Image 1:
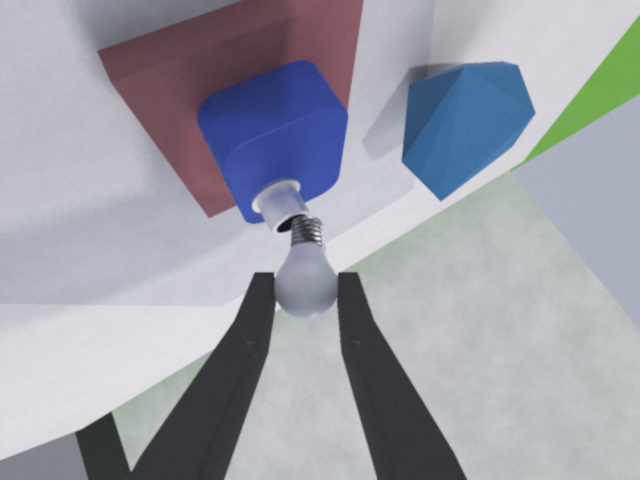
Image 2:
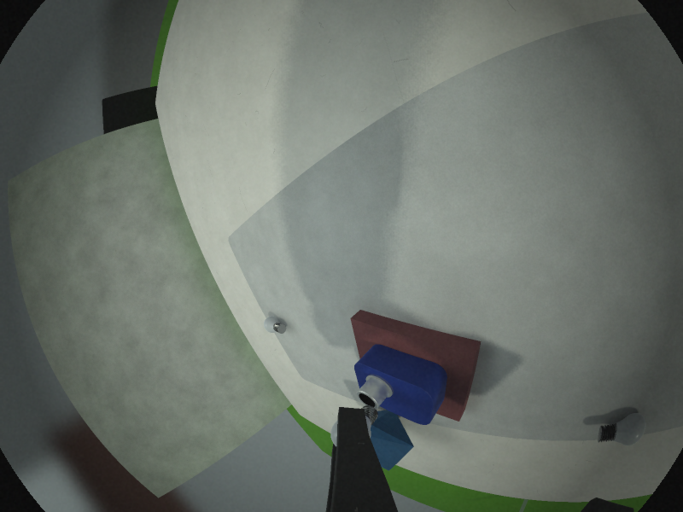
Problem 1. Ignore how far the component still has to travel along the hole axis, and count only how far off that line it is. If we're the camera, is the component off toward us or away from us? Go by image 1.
toward us

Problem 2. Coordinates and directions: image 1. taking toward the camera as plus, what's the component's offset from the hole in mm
+4.5 mm

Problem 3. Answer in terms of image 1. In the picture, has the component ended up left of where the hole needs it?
No

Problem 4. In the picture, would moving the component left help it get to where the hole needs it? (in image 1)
Yes

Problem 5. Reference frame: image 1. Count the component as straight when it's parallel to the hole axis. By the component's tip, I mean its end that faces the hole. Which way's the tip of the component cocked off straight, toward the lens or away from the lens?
Away

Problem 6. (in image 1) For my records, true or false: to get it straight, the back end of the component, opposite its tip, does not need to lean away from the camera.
False

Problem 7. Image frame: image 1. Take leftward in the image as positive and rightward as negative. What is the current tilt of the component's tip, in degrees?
-25°
